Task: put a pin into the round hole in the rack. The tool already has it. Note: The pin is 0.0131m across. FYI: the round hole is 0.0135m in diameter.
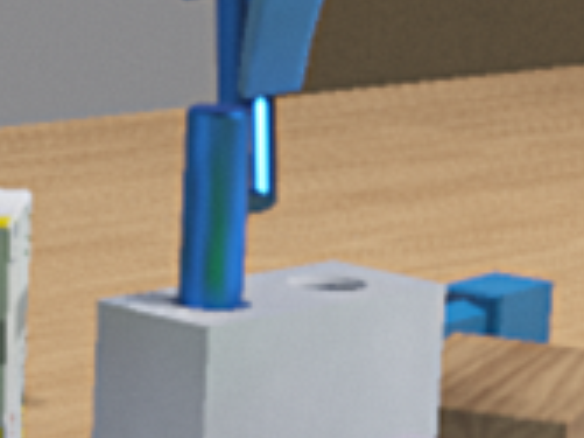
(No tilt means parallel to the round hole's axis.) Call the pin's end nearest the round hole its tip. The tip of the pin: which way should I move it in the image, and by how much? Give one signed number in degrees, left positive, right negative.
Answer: 4°
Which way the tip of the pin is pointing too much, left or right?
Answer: It points too much to the right.
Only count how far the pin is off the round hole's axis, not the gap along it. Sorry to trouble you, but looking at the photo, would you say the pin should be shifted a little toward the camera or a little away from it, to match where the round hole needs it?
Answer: toward
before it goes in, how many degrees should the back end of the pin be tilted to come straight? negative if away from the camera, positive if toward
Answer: +33°
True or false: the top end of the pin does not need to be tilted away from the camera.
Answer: True
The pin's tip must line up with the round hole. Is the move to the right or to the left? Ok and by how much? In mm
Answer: 17.4 mm right
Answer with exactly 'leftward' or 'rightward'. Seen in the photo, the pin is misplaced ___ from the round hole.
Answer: leftward
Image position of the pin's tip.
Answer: (248, 204)
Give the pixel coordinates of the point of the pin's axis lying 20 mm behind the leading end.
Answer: (246, 120)
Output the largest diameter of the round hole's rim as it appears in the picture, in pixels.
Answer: 66
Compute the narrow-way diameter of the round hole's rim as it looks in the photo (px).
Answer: 13
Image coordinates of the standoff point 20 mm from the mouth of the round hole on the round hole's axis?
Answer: (332, 186)
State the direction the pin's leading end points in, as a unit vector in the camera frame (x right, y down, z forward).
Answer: [-0.02, 0.93, -0.37]
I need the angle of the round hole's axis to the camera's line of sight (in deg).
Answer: 79
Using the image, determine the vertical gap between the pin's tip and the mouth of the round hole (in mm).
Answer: 8.3
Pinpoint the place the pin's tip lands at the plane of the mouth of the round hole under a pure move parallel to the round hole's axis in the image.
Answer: (246, 242)
